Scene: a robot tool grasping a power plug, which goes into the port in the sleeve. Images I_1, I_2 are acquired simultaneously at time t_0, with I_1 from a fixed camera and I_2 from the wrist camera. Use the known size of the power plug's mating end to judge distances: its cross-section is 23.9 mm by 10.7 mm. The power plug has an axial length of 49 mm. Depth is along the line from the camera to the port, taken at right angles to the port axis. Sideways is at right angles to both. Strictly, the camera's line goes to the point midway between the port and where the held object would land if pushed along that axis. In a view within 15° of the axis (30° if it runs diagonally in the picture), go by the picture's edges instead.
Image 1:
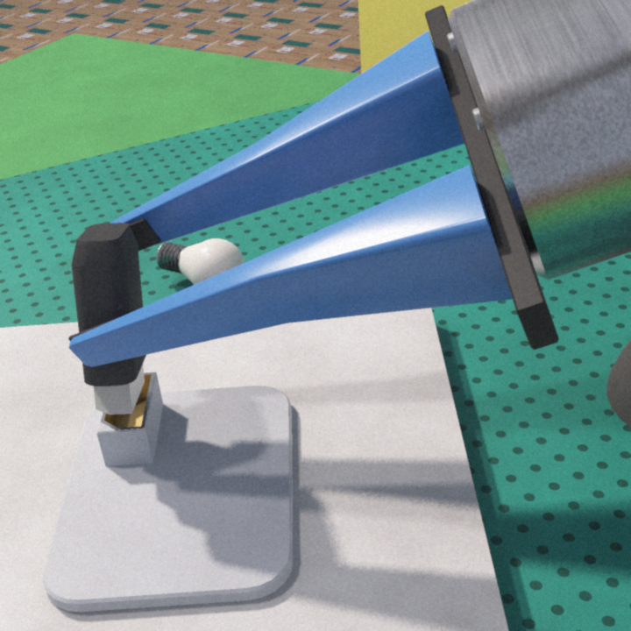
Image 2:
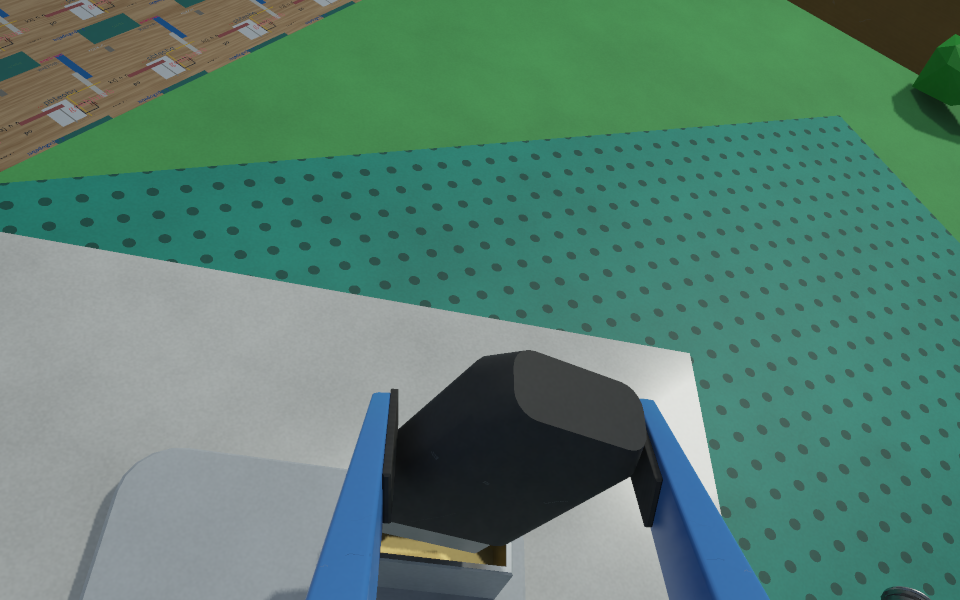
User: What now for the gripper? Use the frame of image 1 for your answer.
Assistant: Tilt the power plug's top 7.3 deg left and 15.2 deg toward the camera, pivoting on its tip. Shift the power plug 1.9 mm right and 5.9 mm away from the camera. Then slide it straight in.
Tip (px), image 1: (120, 398)
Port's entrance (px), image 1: (127, 400)
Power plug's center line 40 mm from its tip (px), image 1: (107, 264)
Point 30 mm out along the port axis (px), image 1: (107, 318)
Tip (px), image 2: (419, 512)
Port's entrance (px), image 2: (444, 530)
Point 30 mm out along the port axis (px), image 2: (486, 456)
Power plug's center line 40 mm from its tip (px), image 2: (544, 426)
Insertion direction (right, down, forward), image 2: [-0.26, 0.62, 0.74]
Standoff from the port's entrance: 6.1 mm
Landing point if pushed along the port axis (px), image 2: (412, 526)
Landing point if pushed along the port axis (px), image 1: (124, 414)
